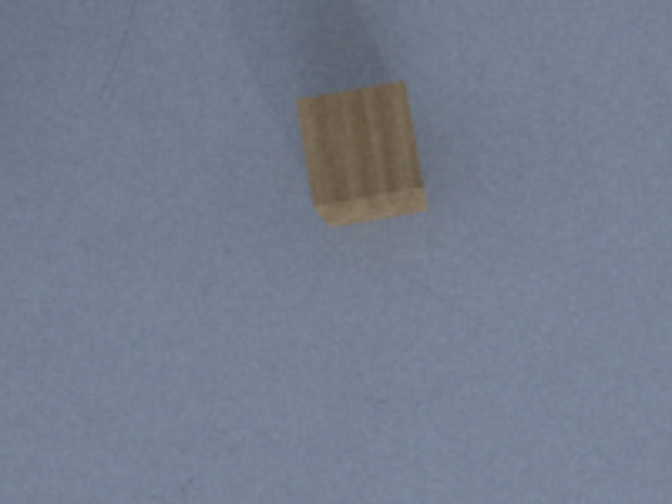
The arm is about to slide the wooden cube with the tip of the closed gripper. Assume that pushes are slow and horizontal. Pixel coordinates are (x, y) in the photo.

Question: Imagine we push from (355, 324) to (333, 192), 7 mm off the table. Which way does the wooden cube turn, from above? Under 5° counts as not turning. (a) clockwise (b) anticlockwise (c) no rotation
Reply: a
